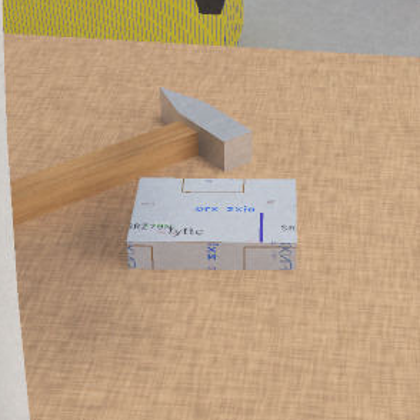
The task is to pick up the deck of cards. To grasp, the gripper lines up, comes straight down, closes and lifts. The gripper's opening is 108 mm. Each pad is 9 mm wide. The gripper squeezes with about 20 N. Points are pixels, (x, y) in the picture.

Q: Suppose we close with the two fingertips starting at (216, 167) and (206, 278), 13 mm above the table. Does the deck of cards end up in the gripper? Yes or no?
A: Yes
